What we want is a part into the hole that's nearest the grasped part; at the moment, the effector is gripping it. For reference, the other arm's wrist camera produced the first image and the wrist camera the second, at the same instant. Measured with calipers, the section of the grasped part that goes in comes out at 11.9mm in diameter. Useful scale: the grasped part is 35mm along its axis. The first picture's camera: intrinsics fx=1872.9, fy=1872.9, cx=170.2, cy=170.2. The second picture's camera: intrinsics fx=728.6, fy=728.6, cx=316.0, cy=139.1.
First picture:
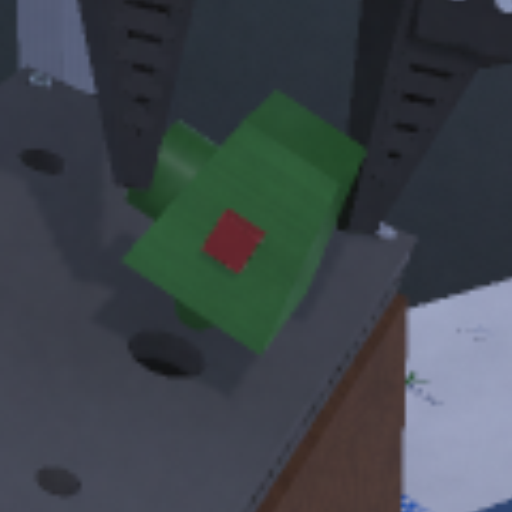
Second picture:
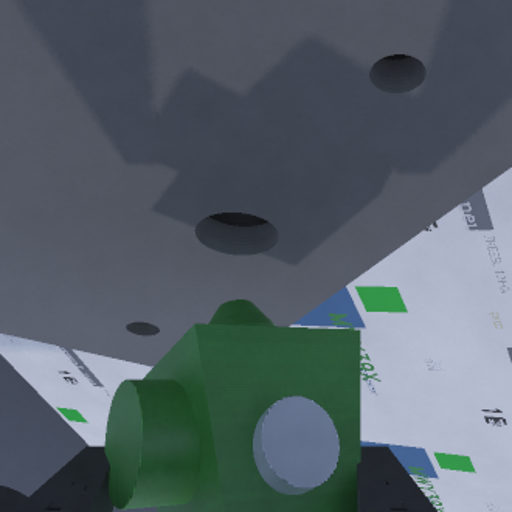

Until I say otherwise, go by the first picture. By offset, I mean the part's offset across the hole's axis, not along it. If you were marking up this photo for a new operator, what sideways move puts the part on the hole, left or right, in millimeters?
Left, 1.6 mm
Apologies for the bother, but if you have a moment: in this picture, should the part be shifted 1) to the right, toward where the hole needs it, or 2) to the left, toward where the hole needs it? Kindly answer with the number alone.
2
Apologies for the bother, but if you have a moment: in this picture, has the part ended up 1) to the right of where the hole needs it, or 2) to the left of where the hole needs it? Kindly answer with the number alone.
1
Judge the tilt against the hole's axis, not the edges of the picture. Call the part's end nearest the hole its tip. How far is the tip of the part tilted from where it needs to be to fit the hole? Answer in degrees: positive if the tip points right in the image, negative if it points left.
-12°
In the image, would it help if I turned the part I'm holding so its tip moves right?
Yes
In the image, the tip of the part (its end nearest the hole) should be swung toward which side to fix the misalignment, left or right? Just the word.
right
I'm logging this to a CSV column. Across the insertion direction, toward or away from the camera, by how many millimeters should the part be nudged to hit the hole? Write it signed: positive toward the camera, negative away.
-3.9
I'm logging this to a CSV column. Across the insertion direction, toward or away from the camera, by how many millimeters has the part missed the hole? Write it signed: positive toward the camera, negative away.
3.9
